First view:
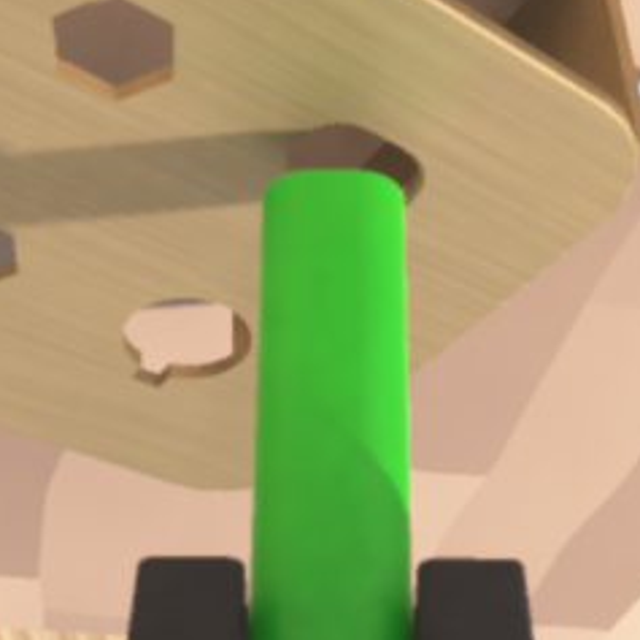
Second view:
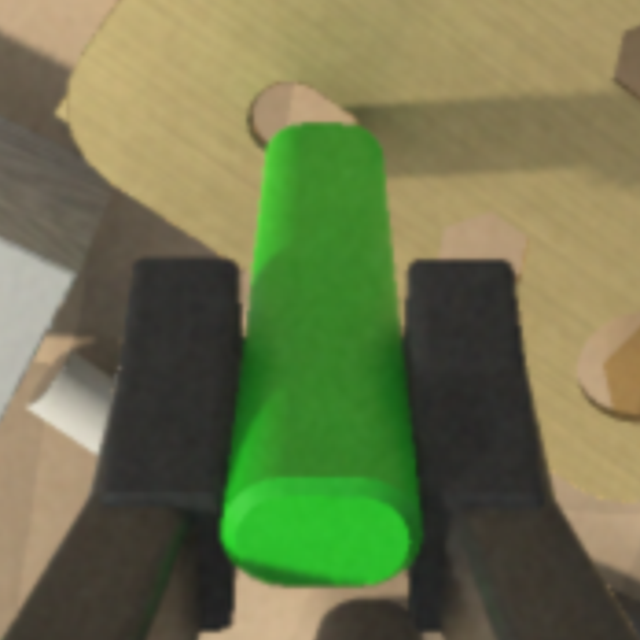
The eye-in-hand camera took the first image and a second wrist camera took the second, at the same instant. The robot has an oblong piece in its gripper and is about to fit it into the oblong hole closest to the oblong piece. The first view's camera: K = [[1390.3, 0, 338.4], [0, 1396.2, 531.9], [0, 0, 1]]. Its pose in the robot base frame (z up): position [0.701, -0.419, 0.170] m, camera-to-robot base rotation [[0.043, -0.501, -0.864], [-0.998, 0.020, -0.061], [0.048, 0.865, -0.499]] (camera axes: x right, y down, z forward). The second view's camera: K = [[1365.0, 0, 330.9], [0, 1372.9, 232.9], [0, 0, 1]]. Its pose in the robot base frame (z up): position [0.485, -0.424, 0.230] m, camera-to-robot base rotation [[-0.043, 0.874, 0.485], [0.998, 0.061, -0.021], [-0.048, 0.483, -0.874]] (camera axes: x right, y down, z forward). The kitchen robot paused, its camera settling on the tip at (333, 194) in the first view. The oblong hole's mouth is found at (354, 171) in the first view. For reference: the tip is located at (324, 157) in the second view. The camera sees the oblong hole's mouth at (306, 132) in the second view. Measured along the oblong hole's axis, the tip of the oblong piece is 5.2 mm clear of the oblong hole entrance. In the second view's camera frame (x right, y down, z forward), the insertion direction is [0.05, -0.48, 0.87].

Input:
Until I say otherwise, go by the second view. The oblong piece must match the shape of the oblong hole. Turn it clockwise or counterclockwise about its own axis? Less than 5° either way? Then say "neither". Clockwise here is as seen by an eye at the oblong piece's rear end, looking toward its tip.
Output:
clockwise
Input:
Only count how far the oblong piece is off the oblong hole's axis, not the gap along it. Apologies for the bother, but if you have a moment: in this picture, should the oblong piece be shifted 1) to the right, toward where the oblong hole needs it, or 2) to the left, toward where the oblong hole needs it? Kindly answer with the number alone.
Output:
2
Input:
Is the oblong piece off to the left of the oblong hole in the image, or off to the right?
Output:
It's off to the right.
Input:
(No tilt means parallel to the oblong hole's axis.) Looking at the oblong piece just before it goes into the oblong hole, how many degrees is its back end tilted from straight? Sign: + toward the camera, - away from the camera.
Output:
+5°
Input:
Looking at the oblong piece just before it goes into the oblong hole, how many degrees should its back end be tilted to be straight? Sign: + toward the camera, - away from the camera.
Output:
-5°
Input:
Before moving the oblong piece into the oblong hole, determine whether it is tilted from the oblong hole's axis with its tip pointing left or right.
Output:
left
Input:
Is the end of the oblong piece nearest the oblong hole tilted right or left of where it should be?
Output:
left
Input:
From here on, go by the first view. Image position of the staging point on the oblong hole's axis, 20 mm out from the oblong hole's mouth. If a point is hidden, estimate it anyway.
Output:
(363, 295)
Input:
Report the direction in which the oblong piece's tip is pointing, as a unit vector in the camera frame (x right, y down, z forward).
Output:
[0.00, -0.90, 0.43]
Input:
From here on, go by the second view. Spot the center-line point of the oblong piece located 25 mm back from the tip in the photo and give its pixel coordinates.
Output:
(323, 227)
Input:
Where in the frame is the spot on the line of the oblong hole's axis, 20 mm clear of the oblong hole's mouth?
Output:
(297, 193)
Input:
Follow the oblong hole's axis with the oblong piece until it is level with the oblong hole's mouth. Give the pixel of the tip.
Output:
(326, 142)
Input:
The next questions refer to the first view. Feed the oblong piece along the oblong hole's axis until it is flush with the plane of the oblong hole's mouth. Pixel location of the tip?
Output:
(331, 163)
